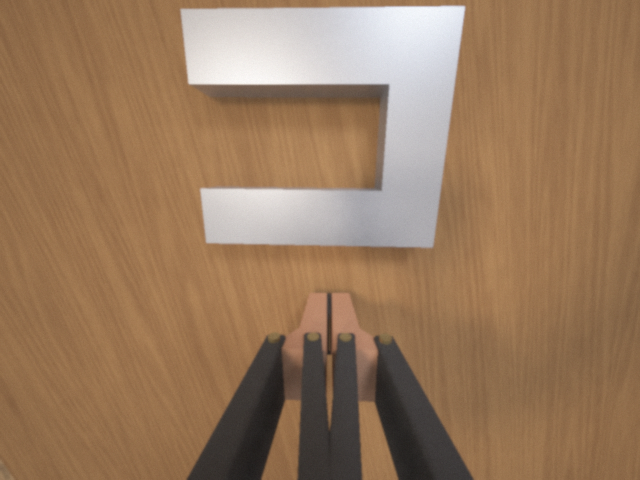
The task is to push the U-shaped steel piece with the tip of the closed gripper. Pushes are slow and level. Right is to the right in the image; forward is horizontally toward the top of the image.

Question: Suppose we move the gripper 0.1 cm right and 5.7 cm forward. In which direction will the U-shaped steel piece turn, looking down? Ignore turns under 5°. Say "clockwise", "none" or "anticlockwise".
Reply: none

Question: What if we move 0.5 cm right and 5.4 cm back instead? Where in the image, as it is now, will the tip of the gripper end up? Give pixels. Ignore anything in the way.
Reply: (336, 391)
